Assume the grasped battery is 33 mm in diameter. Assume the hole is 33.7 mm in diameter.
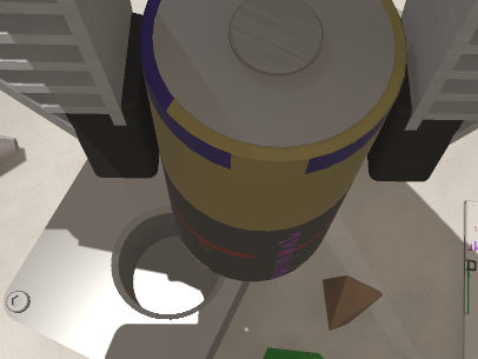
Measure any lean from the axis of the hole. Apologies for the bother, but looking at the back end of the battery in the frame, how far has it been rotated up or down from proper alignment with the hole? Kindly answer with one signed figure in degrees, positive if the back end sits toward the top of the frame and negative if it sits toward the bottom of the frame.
+4°
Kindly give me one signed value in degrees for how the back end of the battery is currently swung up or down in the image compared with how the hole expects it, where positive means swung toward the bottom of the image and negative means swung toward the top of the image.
-4°
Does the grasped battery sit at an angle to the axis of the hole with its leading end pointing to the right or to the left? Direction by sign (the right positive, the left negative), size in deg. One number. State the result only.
-1
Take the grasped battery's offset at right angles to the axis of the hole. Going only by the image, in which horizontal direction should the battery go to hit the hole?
Leftward
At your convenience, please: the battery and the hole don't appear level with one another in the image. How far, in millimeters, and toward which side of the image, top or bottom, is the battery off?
Toward the bottom, 3.1 mm
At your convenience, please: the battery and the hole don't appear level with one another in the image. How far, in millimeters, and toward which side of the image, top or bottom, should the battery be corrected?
Toward the top, 3.1 mm
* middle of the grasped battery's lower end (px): (252, 204)
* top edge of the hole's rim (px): (172, 211)
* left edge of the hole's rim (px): (117, 260)
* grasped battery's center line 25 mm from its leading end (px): (259, 156)
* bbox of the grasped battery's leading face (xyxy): [173, 134, 330, 281]
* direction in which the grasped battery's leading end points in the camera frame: [-0.09, 0.38, 0.92]
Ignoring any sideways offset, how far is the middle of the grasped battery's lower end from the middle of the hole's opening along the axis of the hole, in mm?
Hard to tell when looking along the axis: about 72 to 95 mm. A look from the side would settle it.
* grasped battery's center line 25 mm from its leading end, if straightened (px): (256, 164)
